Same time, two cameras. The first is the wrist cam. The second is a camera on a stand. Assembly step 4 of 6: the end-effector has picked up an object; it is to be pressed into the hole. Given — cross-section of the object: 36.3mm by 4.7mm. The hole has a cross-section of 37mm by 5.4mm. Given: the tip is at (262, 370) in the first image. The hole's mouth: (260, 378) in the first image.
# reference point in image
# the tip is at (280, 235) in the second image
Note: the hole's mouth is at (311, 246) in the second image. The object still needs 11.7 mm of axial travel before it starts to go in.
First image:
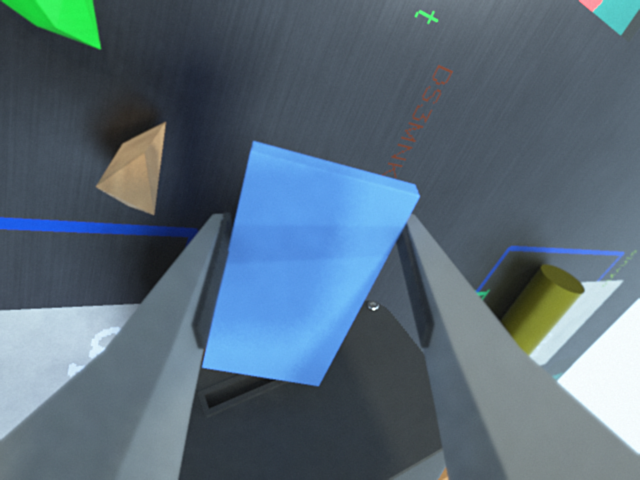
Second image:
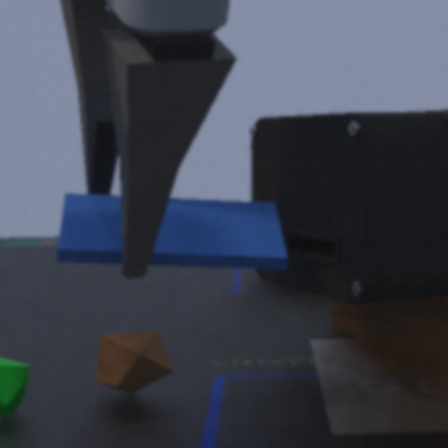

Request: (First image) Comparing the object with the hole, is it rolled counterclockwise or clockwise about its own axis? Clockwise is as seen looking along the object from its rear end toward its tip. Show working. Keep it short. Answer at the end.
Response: Across its tip, its midline runs from (203, 361) to (318, 379)
Matched to the hole, that would run from (204, 386) to (312, 357)
So it's rolled about 27° clockwise
=> Clockwise
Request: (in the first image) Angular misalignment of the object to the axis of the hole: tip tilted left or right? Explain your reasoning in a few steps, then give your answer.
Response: Tip at (262, 370)
50 mm back along its center line: (306, 252)
If it were straight, that would be at (249, 253)
The difference has a component of 57.1 px right
At about 4.24 px/mm, that's 57.1 / 4.24 = 13.5 mm
Its rear end leans asin(13.5 / 50) = 16° that way, so its tip points left
=> Left
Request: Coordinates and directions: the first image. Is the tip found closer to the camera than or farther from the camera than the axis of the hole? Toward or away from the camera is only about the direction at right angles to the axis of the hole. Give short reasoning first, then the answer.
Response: The first image: tip at (262, 370), hole at (260, 378)
The second image: tip at (280, 235), hole at (311, 246)
Let g be the gap along the axis, d the offset away from the first image's camera, and s the offset to the right in the first image
s ≈ 0.9 mm
In the first image it looks 2.3 mm out along the axis: 0.51 g + 0.86 d = 2.3
In the second image it looks 10.2 mm out along the axis: 0.9 g + 0.16 d + 0.4 s = 10.2
Solving: g = 11.7 mm, d = -4.3 mm
=> Closer
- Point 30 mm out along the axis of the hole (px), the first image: (254, 323)
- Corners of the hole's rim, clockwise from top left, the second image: (288, 234), (335, 242), (335, 258), (288, 249)
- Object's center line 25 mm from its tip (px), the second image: (207, 232)
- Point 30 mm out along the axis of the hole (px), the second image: (230, 251)
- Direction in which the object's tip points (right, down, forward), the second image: [0.98, 0.07, 0.16]
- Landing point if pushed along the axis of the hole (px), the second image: (311, 233)
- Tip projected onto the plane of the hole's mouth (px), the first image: (264, 390)
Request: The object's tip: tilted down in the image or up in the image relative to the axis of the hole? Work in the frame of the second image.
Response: Down
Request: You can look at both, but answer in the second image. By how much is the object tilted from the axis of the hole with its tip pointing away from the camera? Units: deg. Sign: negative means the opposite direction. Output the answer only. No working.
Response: -15
